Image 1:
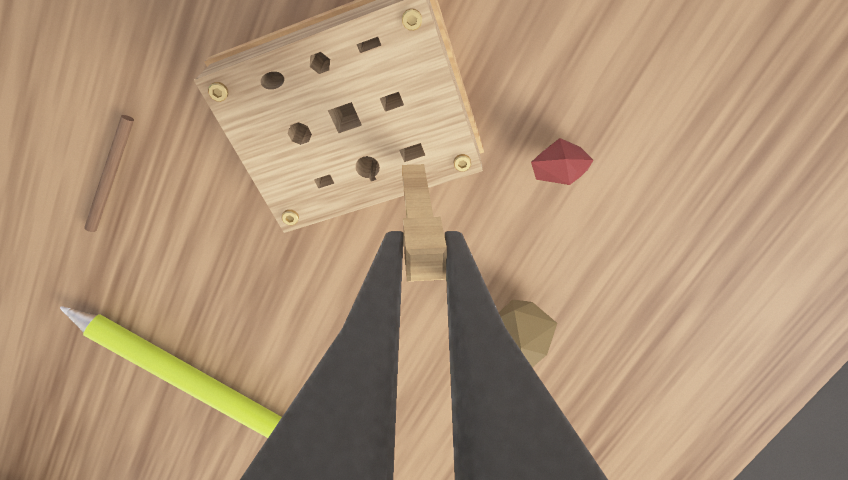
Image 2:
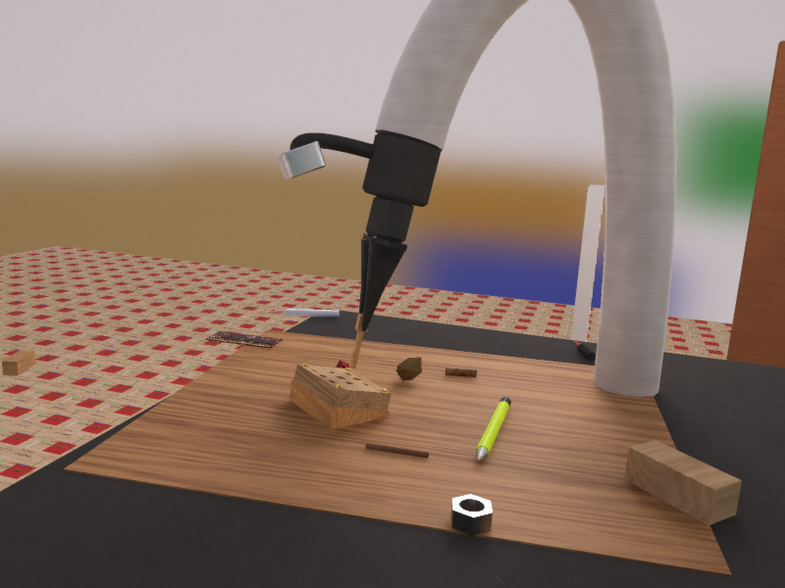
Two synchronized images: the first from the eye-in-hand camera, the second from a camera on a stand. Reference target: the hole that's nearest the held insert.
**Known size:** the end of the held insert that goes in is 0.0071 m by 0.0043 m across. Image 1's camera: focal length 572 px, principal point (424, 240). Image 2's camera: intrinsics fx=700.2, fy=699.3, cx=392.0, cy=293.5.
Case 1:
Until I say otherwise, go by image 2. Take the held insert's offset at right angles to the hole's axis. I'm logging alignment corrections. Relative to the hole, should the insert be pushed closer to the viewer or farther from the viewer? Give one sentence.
It should be pushed closer to the viewer.

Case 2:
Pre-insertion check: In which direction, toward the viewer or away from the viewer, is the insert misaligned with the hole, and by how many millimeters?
Away from the viewer, 1.1 mm

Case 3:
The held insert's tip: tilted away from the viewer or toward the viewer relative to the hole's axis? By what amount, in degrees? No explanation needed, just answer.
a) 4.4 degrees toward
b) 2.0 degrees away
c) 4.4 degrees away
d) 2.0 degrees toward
a

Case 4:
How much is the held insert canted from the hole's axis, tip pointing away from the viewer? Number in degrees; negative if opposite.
-4.4

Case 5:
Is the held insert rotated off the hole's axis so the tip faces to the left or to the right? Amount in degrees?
1.2 degrees right

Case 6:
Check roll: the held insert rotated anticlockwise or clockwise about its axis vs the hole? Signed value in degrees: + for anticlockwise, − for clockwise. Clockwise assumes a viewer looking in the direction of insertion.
-19.6
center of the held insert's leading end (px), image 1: (413, 170)
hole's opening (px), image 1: (412, 152)
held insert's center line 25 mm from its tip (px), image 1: (418, 210)
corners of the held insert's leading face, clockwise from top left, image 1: (401, 164), (424, 163), (424, 175), (402, 176)
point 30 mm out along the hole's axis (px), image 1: (410, 198)
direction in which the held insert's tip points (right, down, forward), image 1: [-0.08, -0.56, 0.82]
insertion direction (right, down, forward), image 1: [0.00, -0.56, 0.83]
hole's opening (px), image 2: (348, 373)
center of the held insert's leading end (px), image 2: (352, 367)
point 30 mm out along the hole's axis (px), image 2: (355, 343)
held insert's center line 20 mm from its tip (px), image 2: (357, 347)
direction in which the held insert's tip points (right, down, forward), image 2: [-0.22, 0.97, 0.01]
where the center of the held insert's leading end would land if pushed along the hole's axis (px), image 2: (350, 374)
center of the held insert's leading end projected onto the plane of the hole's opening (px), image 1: (413, 160)

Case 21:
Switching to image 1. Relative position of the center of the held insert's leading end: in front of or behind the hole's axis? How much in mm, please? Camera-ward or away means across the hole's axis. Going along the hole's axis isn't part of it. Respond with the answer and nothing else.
3.0 mm behind

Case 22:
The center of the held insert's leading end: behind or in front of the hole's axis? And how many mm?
3.0 mm behind
